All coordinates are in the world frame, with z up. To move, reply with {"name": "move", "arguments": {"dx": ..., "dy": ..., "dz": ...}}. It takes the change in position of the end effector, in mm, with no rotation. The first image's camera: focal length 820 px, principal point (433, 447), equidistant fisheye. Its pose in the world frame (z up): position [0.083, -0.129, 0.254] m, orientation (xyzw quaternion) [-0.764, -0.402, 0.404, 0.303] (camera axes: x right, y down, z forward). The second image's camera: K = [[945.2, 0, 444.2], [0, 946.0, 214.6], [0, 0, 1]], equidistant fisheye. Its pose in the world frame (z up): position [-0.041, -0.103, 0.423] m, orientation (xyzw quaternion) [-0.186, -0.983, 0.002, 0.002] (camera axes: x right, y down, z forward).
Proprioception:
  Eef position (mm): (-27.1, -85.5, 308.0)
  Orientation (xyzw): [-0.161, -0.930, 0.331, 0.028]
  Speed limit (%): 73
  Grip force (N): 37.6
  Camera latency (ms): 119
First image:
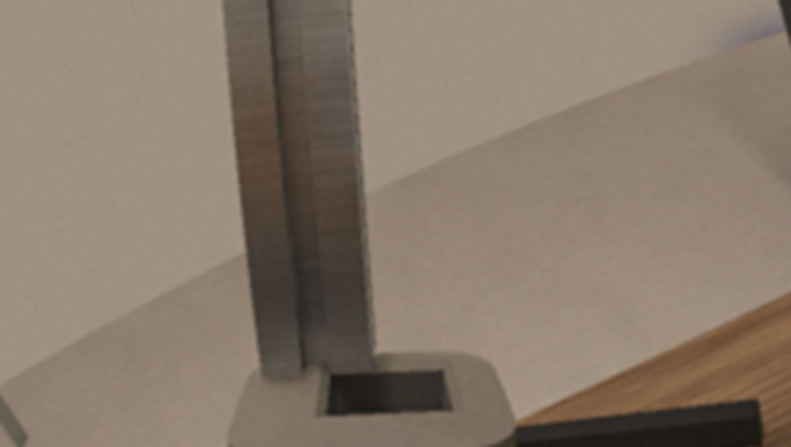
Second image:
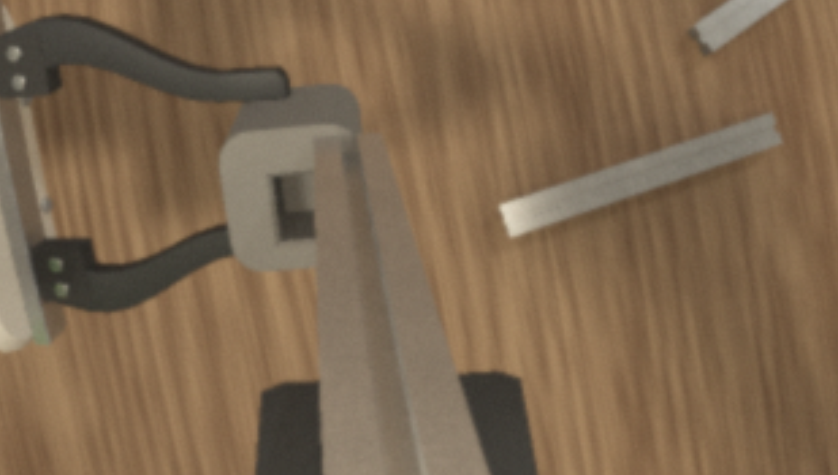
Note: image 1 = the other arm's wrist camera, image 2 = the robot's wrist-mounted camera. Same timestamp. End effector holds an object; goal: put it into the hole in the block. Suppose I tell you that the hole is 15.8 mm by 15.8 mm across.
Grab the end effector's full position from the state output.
(-27.1, -85.5, 308.0)

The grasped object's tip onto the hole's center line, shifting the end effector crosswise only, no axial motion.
{"name": "move", "arguments": {"dx": 12.0, "dy": 5.2, "dz": -2.7}}
